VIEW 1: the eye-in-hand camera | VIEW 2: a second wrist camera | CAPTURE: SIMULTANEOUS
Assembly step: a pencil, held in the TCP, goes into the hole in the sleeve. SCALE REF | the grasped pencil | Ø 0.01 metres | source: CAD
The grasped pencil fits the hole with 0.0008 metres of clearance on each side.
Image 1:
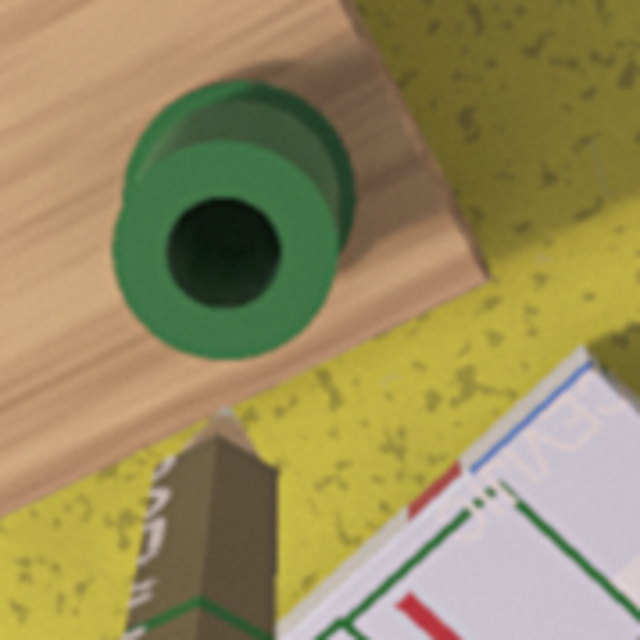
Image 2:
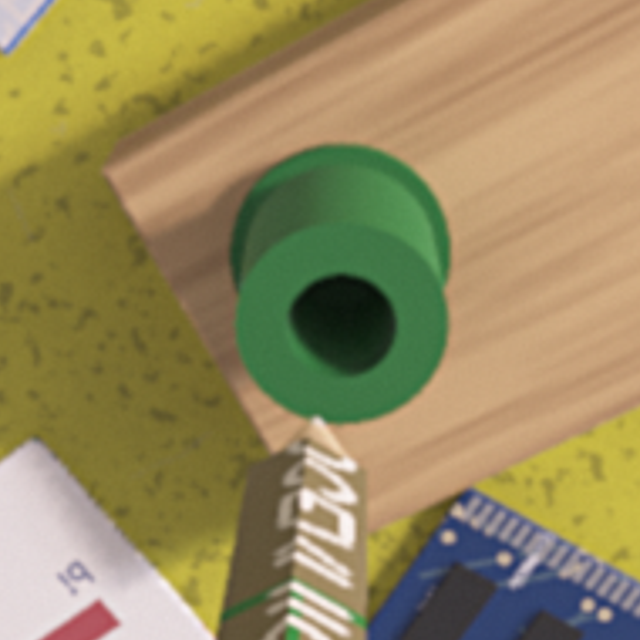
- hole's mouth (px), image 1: (223, 253)
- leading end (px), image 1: (225, 412)
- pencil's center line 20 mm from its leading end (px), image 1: (214, 519)
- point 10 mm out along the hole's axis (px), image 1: (216, 278)
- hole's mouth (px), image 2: (341, 326)
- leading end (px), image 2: (315, 423)
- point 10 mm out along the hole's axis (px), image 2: (342, 359)
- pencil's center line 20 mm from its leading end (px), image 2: (305, 517)
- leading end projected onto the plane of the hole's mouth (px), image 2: (317, 289)
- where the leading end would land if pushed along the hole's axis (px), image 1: (248, 293)
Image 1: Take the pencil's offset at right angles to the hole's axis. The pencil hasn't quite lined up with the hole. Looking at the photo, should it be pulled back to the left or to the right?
It should be pulled back to the left.
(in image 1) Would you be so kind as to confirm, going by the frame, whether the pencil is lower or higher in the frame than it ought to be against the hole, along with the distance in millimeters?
Lower, 4 mm
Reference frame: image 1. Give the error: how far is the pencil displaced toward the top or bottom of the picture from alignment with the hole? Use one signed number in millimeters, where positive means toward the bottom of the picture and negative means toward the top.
+4 mm
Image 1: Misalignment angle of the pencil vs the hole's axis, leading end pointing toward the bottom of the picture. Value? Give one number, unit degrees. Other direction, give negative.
-2
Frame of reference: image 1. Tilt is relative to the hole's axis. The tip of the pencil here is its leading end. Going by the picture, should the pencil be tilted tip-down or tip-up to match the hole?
tip-down
